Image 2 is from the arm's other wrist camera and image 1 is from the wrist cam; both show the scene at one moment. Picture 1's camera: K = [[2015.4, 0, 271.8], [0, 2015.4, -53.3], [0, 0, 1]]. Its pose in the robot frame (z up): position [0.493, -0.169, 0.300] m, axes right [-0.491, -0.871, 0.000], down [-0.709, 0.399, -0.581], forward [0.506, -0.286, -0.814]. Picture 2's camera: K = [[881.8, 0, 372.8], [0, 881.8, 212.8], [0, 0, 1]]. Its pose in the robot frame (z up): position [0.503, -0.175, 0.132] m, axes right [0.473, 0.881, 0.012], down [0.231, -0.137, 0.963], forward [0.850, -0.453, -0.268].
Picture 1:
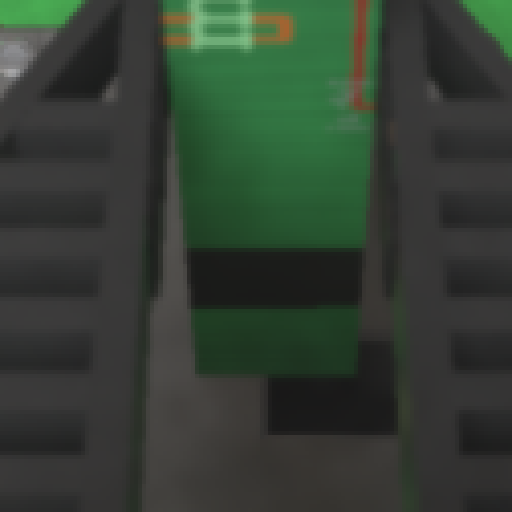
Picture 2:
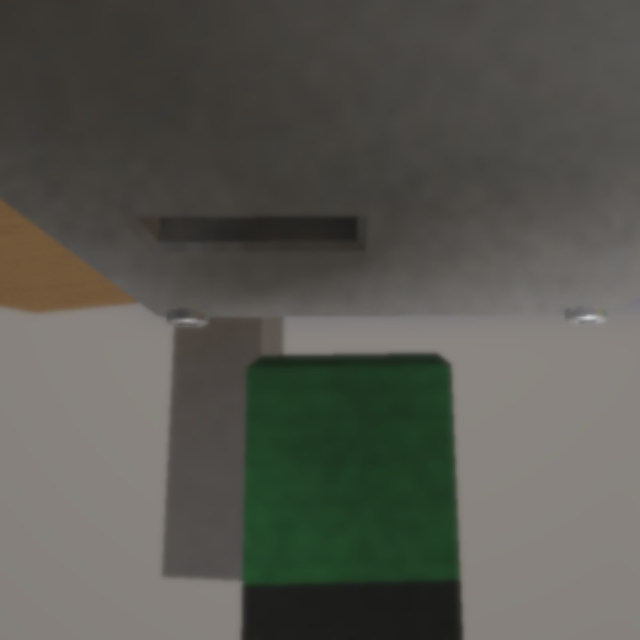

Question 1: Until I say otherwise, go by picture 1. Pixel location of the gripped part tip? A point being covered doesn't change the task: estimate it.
(275, 340)
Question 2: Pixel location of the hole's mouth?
(353, 384)
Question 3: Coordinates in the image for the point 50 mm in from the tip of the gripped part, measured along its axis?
(272, 54)
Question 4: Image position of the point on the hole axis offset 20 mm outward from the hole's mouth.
(361, 294)
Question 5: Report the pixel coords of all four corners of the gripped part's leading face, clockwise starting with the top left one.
(208, 311), (343, 311), (344, 369), (207, 369)
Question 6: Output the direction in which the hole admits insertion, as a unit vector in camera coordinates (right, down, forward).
[0.00, 0.58, 0.81]
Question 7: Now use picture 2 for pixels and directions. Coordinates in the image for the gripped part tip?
(349, 358)
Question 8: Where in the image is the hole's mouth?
(251, 235)
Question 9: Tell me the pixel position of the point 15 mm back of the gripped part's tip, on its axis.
(351, 570)
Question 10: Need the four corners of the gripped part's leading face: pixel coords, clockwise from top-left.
(261, 355), (436, 352), (430, 361), (269, 364)
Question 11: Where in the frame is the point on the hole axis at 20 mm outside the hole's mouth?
(245, 503)
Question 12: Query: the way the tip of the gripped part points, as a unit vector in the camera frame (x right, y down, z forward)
[-0.02, -0.96, 0.27]
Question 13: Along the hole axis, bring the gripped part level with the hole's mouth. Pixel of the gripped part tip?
(349, 235)
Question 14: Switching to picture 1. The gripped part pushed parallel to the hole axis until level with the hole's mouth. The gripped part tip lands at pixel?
(275, 382)
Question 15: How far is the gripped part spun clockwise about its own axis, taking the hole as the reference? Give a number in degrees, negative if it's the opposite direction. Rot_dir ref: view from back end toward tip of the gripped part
0
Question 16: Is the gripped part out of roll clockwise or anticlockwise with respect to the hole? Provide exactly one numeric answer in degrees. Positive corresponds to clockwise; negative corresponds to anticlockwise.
0
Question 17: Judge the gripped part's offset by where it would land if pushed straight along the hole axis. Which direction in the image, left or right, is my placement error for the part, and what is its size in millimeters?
Left, 8 mm
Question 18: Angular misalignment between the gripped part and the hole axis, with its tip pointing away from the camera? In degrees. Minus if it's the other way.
0
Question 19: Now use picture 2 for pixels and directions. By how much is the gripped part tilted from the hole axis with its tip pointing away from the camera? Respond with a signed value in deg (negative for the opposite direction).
0
